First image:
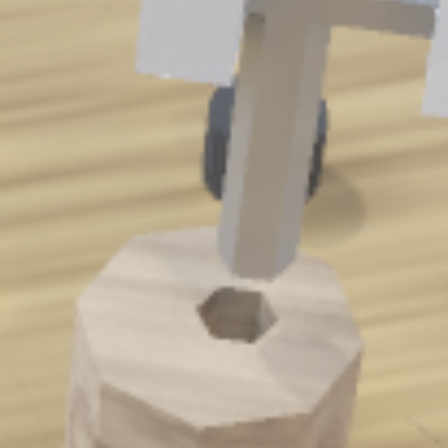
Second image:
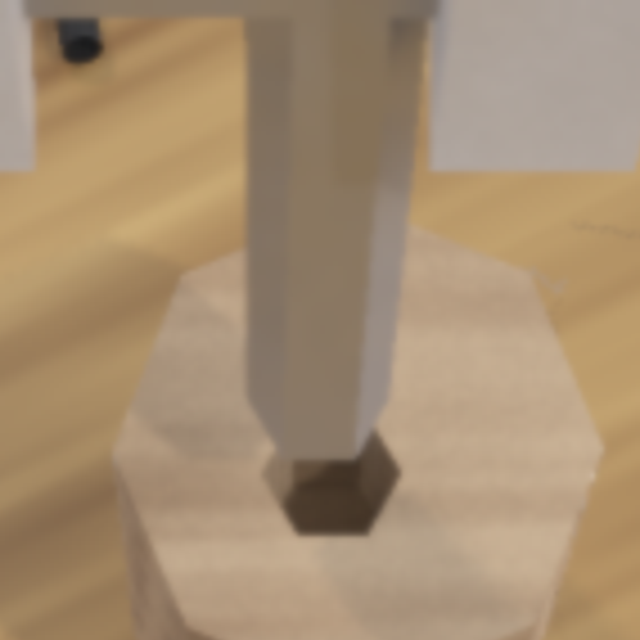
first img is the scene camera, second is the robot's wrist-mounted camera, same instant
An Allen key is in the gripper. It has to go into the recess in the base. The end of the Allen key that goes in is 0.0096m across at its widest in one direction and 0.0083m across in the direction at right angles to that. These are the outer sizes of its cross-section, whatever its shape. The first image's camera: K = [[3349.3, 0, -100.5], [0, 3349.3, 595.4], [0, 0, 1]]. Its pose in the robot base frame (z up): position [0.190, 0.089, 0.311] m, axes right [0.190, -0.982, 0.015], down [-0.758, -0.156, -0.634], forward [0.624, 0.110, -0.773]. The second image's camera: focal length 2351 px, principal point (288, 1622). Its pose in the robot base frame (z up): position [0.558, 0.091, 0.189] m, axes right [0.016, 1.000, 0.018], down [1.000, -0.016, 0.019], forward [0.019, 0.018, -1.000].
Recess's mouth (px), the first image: (237, 314)
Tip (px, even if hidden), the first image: (255, 257)
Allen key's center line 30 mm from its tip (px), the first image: (280, 75)
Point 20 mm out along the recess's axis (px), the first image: (252, 195)
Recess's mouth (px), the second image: (331, 473)
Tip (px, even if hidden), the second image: (317, 404)
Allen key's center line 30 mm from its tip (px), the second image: (332, 106)
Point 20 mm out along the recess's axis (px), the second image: (343, 325)
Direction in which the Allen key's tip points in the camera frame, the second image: [-0.01, 0.03, 1.00]
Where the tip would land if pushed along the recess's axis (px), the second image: (313, 474)
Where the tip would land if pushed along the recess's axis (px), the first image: (247, 316)

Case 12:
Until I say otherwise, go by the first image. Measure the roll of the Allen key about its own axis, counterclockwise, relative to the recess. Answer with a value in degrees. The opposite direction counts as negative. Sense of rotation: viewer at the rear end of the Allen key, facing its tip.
-0.4

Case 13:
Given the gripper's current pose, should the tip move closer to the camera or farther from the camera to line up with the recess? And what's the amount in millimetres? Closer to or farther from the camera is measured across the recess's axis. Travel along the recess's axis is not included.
0.0 mm

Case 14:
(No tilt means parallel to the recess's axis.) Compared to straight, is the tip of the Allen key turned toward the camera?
No

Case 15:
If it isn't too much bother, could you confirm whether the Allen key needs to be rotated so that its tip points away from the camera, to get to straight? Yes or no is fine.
No

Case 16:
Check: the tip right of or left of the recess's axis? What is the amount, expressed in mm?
Right, 1.3 mm

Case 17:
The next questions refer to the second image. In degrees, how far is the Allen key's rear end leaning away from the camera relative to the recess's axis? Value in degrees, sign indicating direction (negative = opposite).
2.6
